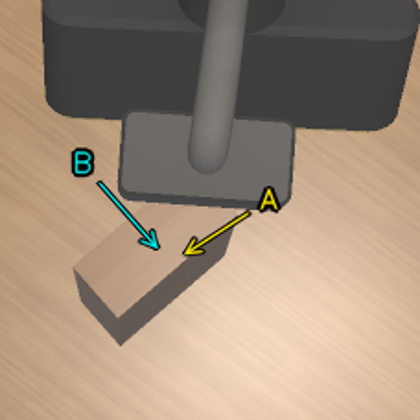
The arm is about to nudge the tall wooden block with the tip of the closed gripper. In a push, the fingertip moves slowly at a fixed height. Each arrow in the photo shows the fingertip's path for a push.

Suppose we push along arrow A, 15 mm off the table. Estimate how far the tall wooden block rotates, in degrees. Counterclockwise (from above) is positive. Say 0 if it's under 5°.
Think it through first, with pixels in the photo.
The push goes from (248, 213) to (186, 253).
In the photo, it goes mostly left.
The center of mass is at (154, 260). Projected to the push's height, it's at (153, 273).
The push's line passes through the center of mass.
Pushing left, through the center of mass, slides it with almost no turn.
Answer: 0
